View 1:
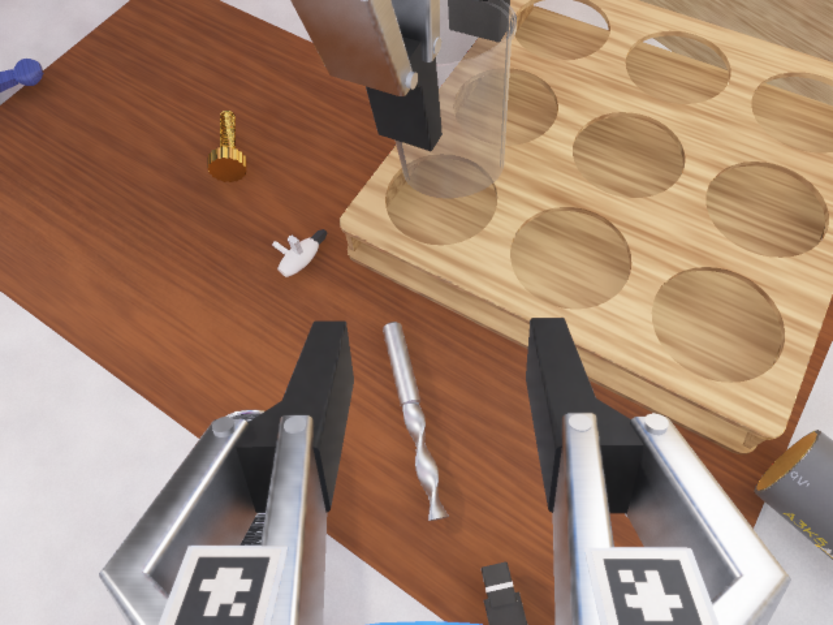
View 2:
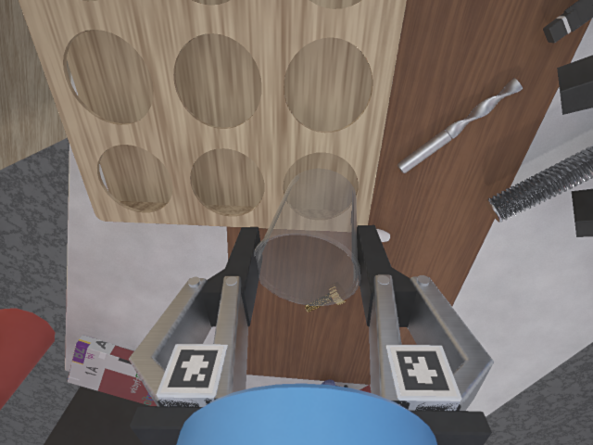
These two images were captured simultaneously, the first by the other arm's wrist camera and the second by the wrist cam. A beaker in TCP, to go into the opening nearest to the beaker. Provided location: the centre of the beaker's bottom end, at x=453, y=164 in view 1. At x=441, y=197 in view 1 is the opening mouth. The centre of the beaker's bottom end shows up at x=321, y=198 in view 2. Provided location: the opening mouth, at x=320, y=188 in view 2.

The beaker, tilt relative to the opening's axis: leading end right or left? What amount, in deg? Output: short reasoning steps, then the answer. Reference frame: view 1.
Leading end at x=453, y=164
50 mm back along its center line: x=442, y=49
If it were straight, that would be at x=453, y=68
The difference has a component of 10.8 px left
At about 2.89 px/mm, that's 10.8 / 2.89 = 3.7 mm
Its rear end leans asin(3.7 / 50) = 4° that way, so its leading end points right
So: Right, 4°
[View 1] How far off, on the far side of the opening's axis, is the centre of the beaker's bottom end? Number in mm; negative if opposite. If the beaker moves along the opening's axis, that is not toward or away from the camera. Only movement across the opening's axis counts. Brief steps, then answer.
View 1: leading end at x=453, y=164, opening at x=441, y=197
View 2: leading end at x=321, y=198, opening at x=320, y=188
Let g be the gap along the axis, d the offset away from view 1's camera, and s the offset to the right in view 1
s ≈ 5.3 mm
In view 1 it looks 13.3 mm out along the axis: 0.6 g + 0.8 d - 0.01 s = 13.3
In view 2 it looks 0.0 mm across the axis (right is positive): -0.92 d - 0.39 s = 0.0
Solving: g = 25.3 mm, d = -2.2 mm
So: -2.2
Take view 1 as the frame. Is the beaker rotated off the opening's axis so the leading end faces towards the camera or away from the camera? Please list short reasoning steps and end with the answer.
Leading end at x=453, y=164
50 mm back along its center line: x=442, y=49
If it were straight, that would be at x=453, y=68
The difference has a component of 21.9 px away from the camera
At about 2.06 px/mm, that's 21.9 / 2.06 = 10.6 mm
Its rear end leans asin(10.6 / 50) = 12° that way, so its leading end points towards the camera
So: Towards
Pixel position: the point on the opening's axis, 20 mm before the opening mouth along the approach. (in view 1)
x=440, y=168
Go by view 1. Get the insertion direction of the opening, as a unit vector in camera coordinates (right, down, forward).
[0.05, 0.44, 0.89]
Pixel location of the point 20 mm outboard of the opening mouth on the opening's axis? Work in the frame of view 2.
x=321, y=202
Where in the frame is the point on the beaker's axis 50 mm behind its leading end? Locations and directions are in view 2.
x=307, y=260
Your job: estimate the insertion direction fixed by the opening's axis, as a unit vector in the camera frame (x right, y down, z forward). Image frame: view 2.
[0.04, -0.53, 0.85]
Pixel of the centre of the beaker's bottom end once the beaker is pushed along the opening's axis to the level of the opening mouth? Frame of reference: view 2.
x=320, y=180
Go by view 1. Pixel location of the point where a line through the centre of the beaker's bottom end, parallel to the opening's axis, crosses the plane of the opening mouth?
x=453, y=201
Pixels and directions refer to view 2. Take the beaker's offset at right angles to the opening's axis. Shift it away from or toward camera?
Away
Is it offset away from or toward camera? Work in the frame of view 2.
Toward
